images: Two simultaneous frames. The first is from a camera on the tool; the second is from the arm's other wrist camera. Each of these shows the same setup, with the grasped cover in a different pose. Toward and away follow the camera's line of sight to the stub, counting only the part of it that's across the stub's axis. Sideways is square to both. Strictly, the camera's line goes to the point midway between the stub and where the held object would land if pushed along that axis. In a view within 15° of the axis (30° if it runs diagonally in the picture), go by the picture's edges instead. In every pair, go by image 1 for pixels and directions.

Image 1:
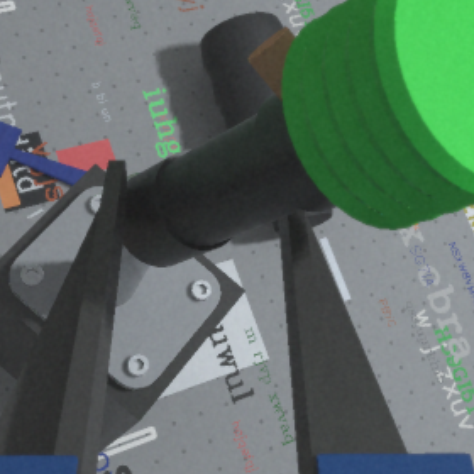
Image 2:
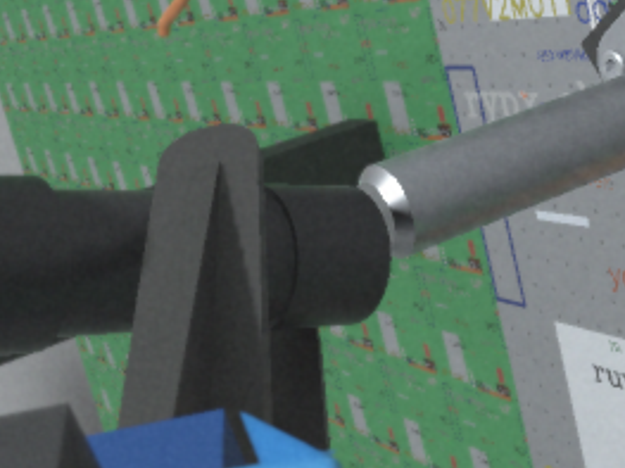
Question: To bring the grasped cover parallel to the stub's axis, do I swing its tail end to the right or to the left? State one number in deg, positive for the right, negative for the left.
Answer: -20
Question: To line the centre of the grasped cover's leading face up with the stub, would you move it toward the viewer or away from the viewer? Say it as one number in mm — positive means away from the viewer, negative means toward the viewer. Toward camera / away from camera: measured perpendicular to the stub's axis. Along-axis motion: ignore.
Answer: 5.5

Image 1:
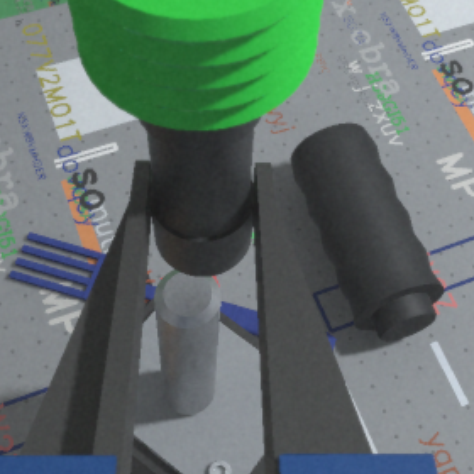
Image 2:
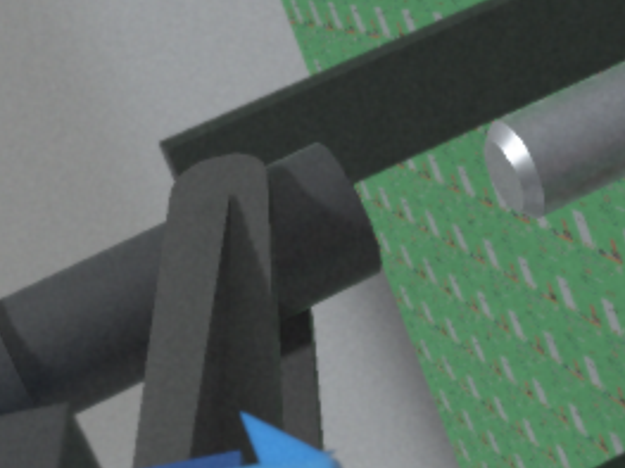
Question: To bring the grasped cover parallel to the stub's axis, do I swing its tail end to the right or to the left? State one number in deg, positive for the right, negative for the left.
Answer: 1
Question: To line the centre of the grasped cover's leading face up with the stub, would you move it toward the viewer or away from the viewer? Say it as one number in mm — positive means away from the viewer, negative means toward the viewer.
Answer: -3.3
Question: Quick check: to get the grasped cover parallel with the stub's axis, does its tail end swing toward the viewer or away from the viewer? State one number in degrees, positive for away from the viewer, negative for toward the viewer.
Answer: 0
